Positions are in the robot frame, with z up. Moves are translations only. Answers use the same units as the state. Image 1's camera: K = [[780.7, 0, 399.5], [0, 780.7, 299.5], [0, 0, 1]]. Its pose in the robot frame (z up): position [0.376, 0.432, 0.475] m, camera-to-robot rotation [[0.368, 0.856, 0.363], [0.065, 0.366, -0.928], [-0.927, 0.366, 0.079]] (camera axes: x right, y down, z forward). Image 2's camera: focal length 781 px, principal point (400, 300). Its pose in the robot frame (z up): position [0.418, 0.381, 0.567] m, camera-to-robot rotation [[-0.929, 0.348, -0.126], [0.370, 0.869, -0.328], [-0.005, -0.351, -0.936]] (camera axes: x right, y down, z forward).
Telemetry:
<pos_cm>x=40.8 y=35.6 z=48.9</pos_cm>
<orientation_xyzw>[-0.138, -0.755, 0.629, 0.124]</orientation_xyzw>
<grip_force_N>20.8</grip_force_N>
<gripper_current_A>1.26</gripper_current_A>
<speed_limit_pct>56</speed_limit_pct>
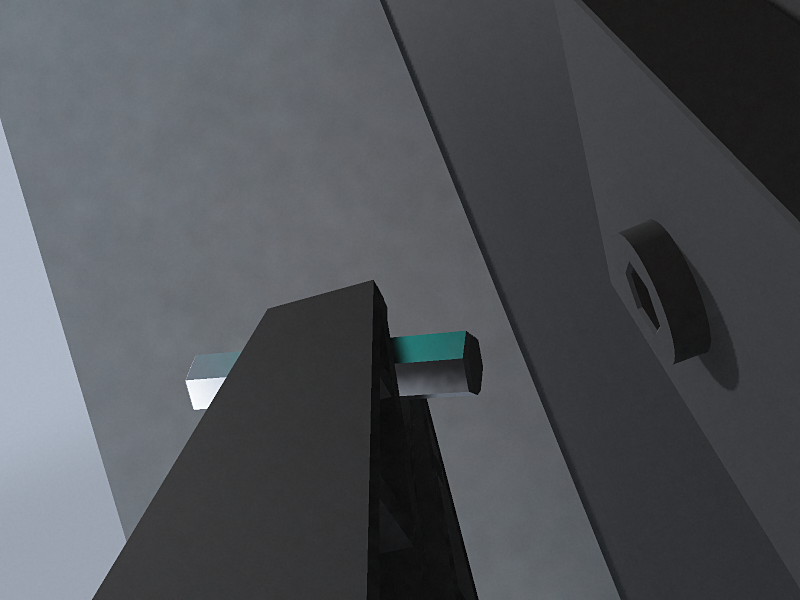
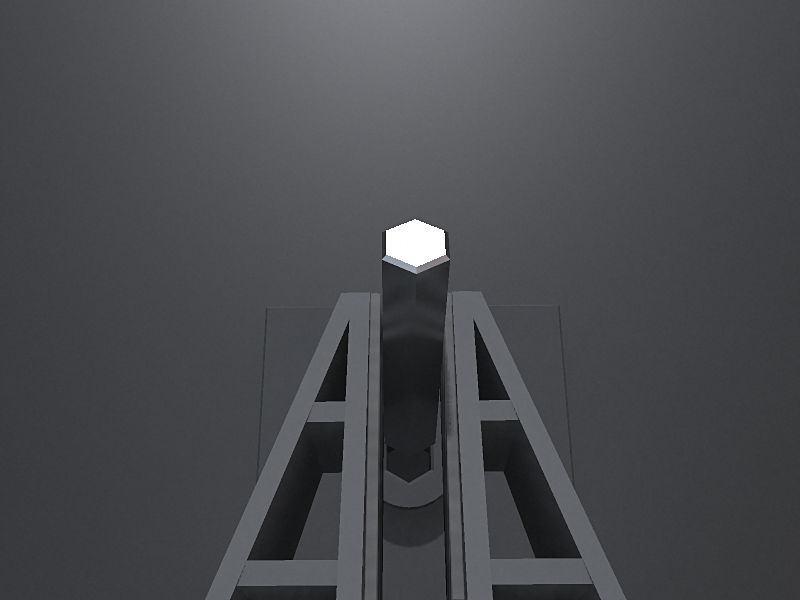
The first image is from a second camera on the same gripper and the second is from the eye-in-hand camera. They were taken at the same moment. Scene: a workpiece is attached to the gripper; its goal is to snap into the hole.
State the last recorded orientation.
[-0.138, -0.755, 0.629, 0.124]

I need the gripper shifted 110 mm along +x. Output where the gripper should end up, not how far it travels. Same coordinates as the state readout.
x=51.8 y=35.6 z=48.9

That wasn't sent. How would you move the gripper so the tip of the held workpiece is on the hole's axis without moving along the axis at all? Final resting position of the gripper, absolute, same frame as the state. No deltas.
x=40.8 y=35.6 z=48.9
